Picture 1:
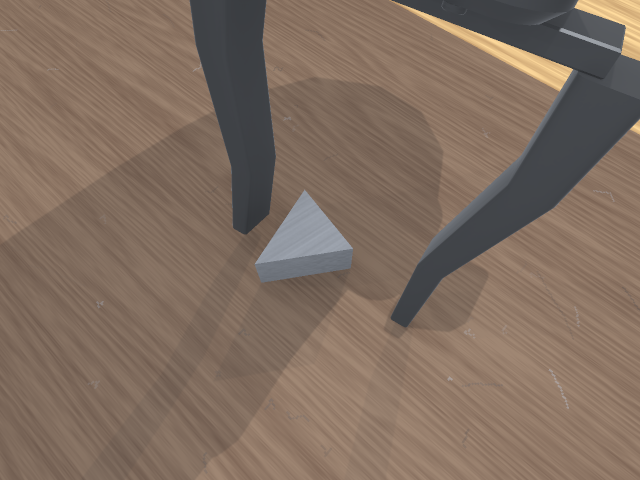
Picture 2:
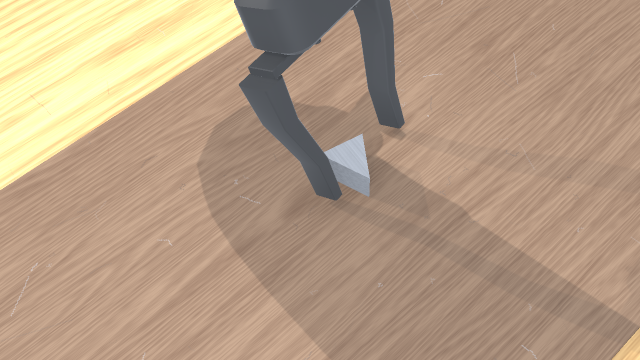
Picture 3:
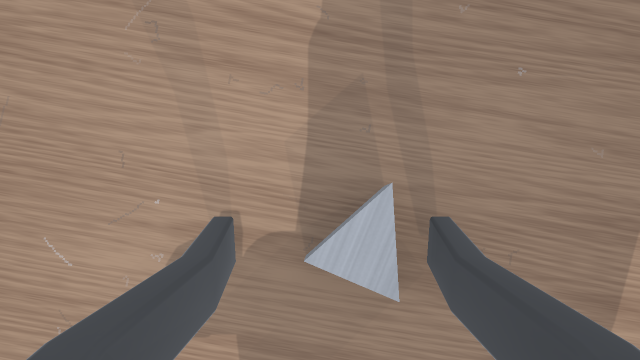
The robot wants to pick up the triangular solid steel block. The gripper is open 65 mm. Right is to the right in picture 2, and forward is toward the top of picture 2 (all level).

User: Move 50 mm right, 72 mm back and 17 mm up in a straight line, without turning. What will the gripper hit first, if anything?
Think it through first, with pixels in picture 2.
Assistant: Path of the gripper's tip: (361, 157) to (453, 233)
Height above the table: 7 mm to 25 mm
Nothing is in the way.
Answer: Nothing
